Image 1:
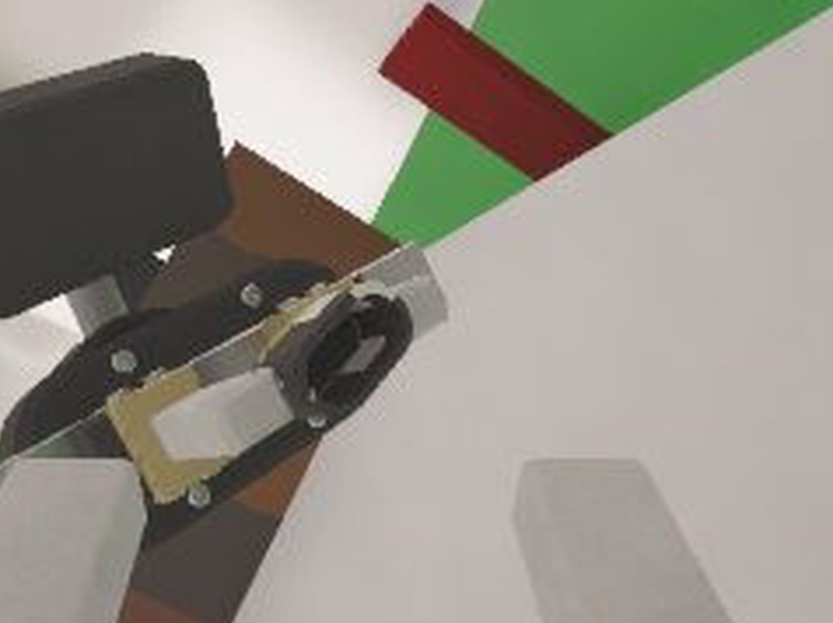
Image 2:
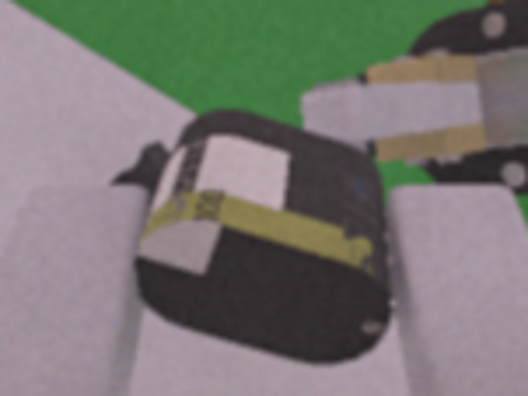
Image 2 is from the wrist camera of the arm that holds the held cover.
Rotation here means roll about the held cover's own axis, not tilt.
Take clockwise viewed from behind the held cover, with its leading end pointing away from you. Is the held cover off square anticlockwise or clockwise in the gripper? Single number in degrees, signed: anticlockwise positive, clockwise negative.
-17.6
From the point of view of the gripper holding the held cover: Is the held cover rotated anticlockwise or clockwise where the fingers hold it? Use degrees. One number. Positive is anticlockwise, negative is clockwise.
-17.6
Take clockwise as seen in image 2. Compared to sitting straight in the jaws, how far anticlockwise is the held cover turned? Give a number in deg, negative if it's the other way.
-17.6
